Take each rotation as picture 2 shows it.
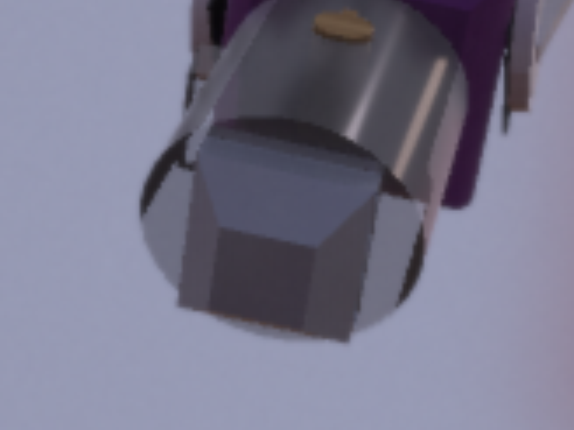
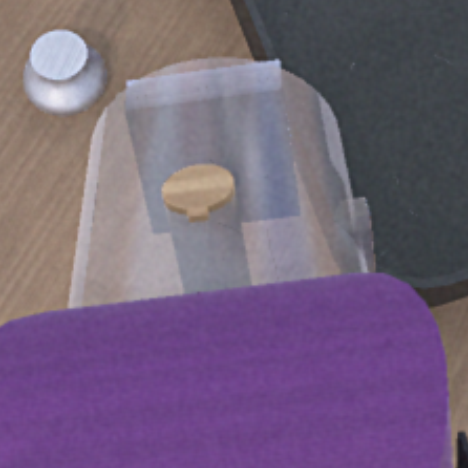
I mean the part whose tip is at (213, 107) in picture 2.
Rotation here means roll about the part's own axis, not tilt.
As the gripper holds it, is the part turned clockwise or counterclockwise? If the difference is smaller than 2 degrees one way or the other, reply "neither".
counterclockwise
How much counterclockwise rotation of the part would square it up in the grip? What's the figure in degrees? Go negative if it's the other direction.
-8
